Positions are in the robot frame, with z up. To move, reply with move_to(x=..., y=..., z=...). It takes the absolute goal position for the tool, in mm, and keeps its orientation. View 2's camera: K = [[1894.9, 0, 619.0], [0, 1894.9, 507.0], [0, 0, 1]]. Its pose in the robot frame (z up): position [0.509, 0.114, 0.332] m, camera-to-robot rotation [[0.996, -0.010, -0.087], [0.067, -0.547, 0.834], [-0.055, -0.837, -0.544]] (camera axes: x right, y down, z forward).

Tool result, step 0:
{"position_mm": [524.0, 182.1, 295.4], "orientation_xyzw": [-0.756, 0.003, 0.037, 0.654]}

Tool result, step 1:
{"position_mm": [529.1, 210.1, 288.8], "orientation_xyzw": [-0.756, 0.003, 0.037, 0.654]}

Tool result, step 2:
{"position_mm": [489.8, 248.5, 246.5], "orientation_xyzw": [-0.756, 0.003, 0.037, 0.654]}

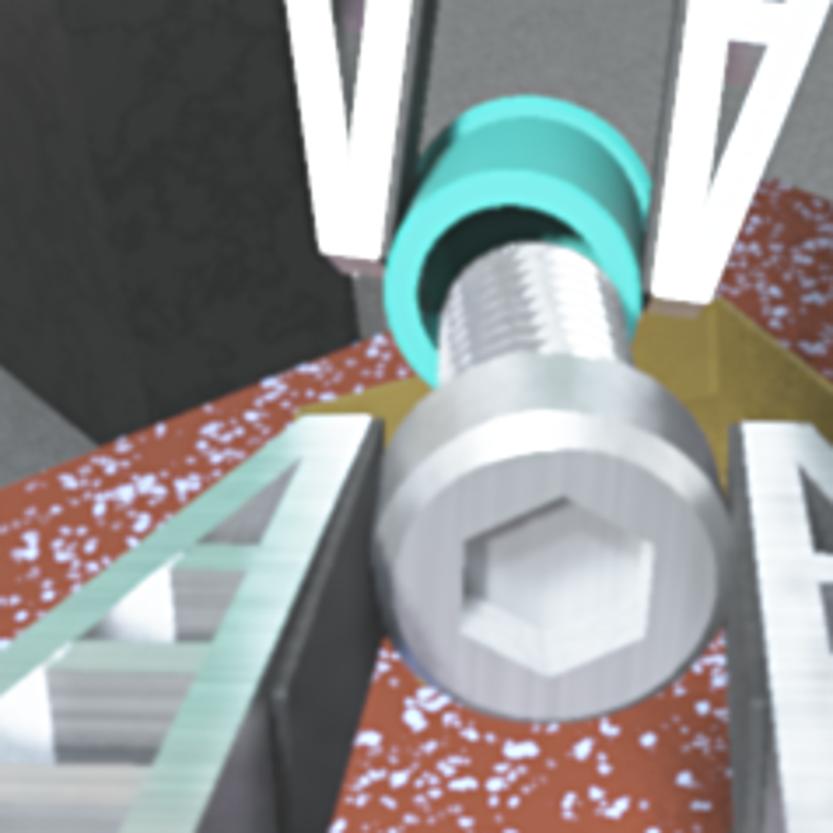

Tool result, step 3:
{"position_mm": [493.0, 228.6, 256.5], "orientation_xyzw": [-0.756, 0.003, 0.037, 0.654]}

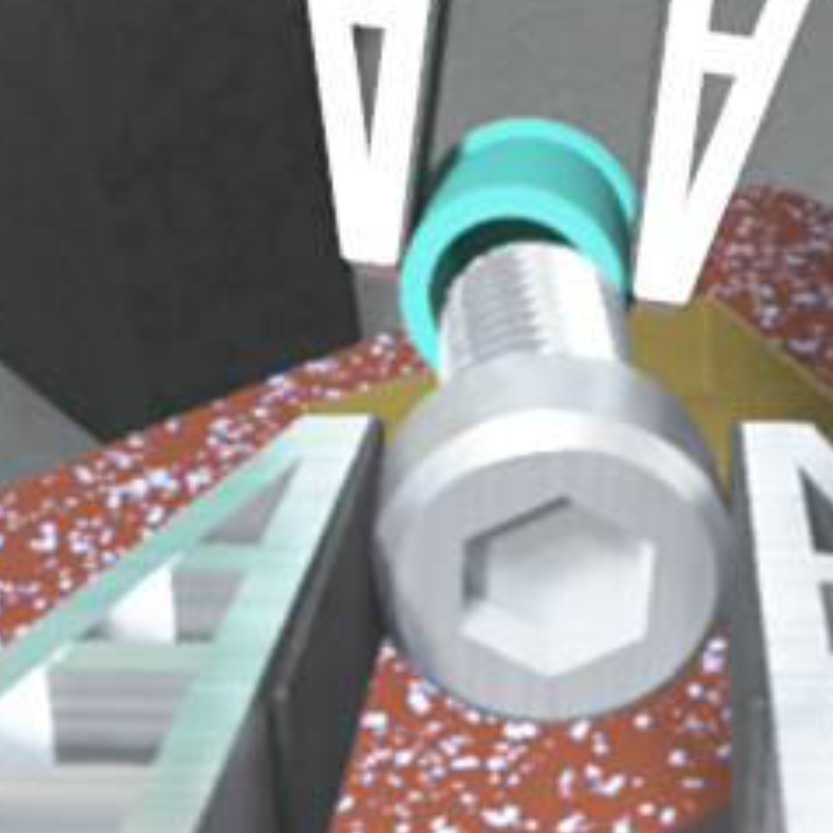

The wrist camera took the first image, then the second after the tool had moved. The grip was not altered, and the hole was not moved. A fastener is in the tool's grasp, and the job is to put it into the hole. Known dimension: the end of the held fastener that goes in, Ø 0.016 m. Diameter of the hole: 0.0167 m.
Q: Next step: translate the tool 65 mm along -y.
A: move_to(x=493.0, y=163.6, z=256.5)
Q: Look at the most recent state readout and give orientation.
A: [-0.756, 0.003, 0.037, 0.654]
